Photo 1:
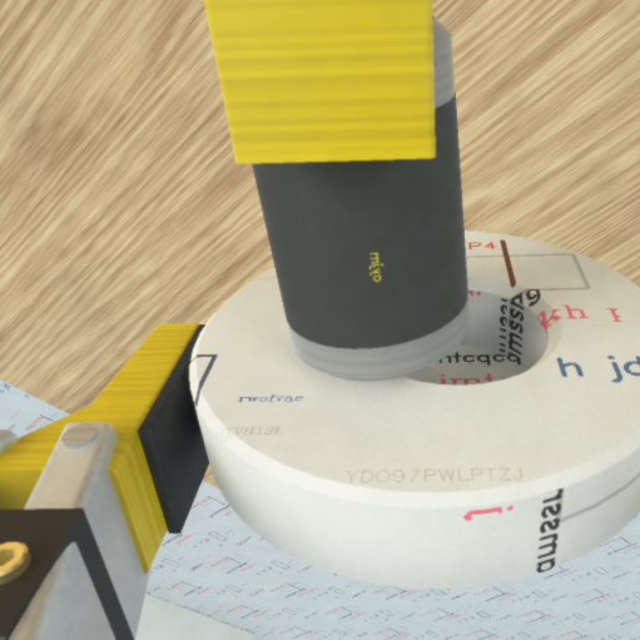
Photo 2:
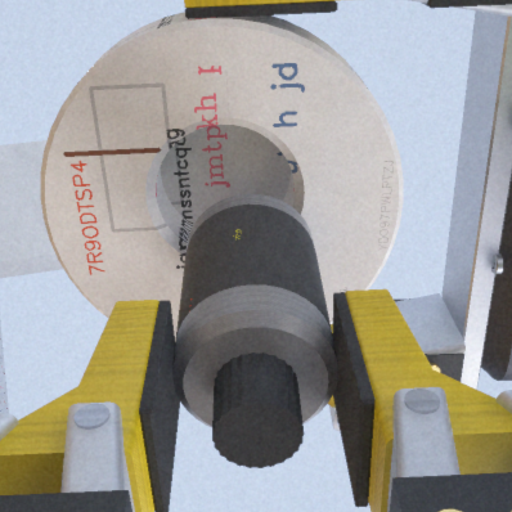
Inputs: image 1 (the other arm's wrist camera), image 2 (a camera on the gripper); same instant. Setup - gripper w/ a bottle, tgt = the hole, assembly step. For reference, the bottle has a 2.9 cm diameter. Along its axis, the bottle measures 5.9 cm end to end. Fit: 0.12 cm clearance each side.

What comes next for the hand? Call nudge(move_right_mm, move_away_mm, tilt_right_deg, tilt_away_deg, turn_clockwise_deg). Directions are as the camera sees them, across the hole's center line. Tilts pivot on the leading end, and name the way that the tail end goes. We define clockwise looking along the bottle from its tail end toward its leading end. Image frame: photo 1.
nudge(12.5, 4.7, 3, 0, 0)
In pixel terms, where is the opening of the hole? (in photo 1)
(456, 323)
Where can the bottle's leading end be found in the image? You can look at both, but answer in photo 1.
(382, 335)
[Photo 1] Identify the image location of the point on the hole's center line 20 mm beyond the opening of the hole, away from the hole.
(456, 213)
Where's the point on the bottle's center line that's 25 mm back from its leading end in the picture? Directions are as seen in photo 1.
(361, 191)
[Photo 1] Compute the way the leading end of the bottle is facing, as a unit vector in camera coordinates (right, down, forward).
[0.09, 0.87, 0.49]
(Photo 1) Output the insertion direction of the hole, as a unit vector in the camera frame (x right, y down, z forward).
[0.03, 0.87, 0.49]
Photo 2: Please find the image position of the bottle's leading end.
(250, 247)
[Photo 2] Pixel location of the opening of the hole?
(225, 196)
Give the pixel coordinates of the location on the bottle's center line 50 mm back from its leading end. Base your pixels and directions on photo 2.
(256, 395)
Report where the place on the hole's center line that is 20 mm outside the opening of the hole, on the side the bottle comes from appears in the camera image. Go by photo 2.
(224, 235)
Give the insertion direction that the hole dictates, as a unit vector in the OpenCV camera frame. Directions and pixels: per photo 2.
[-0.02, -0.50, 0.87]
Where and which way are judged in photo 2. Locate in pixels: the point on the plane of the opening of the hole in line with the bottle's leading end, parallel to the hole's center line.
(250, 245)
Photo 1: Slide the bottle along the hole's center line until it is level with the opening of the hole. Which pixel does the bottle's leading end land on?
(382, 340)
